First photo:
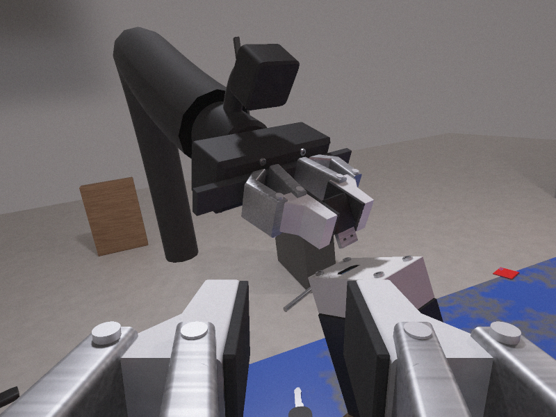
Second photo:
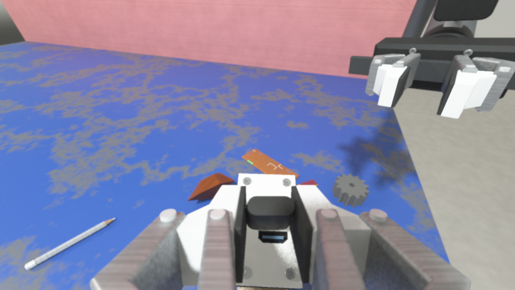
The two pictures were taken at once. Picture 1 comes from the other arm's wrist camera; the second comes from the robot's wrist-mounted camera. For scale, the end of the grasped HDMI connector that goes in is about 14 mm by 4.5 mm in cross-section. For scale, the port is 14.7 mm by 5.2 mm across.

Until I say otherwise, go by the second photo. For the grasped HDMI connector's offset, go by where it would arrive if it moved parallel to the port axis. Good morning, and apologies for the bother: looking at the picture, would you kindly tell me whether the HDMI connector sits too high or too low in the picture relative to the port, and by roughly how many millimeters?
Too high, by 2.4 mm

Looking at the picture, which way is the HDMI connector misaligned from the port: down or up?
Up

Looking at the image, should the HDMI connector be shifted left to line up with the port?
No

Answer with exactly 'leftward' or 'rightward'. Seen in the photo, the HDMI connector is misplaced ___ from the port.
leftward
